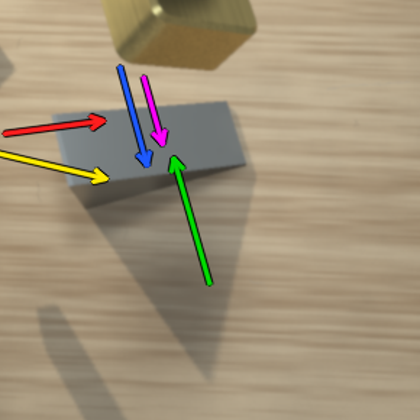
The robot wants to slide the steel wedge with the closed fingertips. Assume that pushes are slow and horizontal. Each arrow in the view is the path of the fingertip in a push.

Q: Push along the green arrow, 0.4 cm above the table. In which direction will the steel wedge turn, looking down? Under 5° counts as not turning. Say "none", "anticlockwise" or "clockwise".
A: anticlockwise
